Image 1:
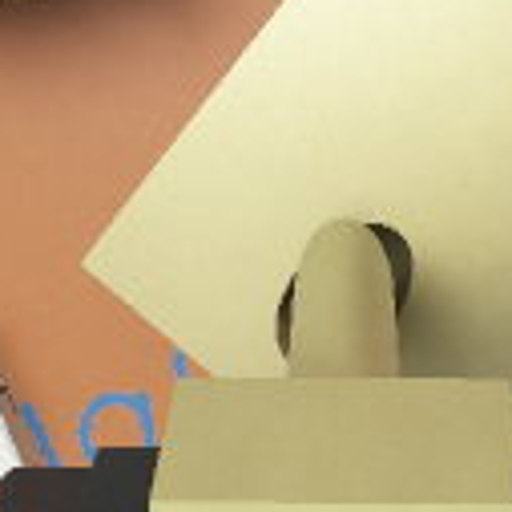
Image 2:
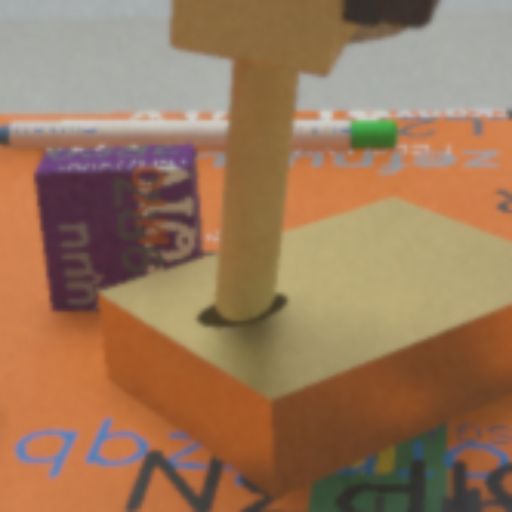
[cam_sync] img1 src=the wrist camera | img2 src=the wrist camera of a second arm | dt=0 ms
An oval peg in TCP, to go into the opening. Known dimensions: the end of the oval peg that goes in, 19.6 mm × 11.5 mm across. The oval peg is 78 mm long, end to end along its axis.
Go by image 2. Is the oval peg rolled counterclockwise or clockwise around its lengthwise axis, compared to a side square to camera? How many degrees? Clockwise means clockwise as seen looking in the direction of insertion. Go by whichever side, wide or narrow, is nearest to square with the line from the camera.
13° clockwise
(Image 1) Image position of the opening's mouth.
(343, 298)
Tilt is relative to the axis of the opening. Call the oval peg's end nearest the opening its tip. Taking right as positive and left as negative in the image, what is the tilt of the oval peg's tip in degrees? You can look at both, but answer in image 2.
-7°
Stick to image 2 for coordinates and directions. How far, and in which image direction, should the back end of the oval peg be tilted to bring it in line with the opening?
7° to the left
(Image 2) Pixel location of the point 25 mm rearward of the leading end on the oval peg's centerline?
(255, 182)
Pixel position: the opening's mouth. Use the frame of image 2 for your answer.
(242, 309)
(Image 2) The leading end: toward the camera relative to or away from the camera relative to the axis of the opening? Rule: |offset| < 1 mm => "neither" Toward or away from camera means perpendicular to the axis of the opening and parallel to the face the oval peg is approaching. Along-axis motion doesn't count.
neither
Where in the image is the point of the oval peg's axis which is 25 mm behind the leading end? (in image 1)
(343, 385)
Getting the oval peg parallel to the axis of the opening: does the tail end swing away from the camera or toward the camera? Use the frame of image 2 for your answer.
Away
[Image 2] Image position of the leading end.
(245, 293)
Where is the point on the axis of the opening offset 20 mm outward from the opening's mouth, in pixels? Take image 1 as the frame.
(312, 341)
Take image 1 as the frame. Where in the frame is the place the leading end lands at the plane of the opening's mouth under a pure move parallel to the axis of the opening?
(348, 292)
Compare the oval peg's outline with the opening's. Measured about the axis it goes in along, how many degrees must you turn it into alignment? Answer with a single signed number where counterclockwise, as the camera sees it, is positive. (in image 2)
-38 degrees
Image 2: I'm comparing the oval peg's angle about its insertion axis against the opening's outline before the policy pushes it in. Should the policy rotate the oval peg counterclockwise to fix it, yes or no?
No.
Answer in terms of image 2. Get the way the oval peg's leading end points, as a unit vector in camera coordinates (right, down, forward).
[-0.07, 0.80, 0.60]
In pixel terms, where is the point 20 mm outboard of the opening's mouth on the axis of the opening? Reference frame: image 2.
(237, 215)
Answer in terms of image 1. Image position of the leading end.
(343, 298)
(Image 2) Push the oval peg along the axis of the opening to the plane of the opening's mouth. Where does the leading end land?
(246, 307)
